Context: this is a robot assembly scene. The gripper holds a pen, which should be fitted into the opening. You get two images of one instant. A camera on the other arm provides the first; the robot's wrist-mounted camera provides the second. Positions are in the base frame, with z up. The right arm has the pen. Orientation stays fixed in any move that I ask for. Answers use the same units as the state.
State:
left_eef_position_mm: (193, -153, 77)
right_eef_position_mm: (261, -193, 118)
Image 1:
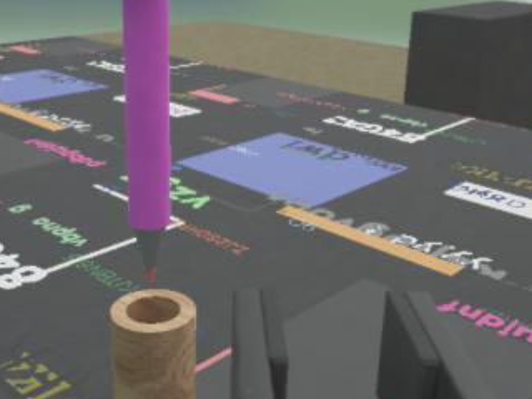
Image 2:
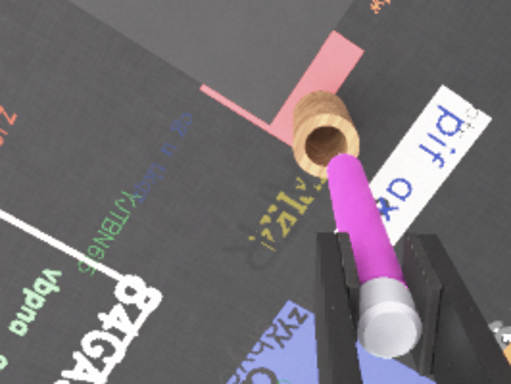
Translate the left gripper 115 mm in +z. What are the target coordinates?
(193, -153, 192)
